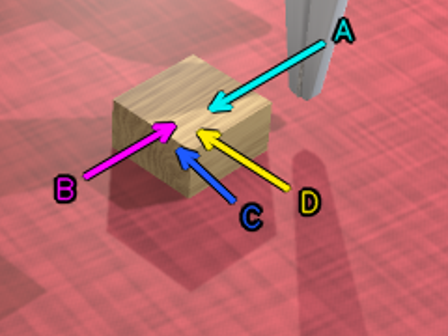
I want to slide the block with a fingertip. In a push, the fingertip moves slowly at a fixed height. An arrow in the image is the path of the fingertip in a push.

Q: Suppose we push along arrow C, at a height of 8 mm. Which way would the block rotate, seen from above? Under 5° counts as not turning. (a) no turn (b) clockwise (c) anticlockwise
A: b
